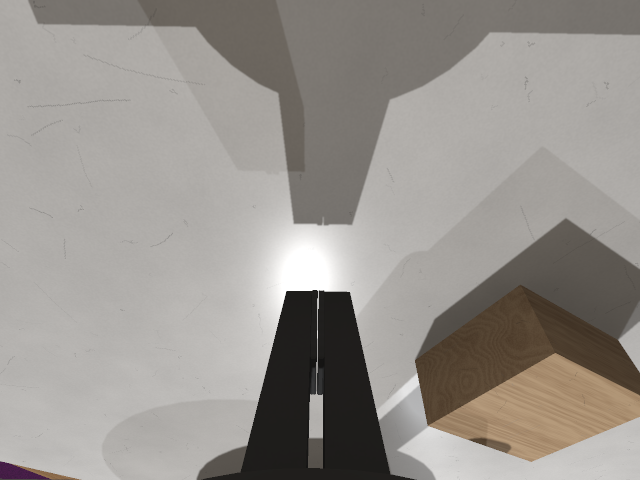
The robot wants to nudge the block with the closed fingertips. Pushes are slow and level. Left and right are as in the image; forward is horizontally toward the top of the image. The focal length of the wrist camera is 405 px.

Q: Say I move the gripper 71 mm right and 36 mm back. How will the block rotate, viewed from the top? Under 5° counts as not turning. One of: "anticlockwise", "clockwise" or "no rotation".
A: clockwise

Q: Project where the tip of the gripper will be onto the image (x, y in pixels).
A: (520, 377)

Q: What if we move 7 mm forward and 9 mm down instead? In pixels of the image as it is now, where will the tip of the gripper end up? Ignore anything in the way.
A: (317, 270)

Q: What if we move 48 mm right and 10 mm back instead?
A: (472, 330)

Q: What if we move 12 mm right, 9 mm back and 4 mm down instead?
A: (357, 318)

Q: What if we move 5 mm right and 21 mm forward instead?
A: (337, 256)

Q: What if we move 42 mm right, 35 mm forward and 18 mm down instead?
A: (471, 174)
